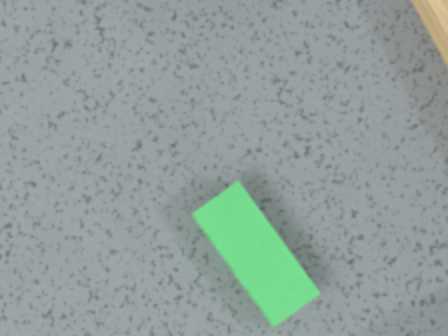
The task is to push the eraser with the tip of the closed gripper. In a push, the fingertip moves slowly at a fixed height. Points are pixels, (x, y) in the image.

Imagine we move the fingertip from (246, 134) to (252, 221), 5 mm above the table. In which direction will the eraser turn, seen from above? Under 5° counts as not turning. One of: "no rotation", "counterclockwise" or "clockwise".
counterclockwise
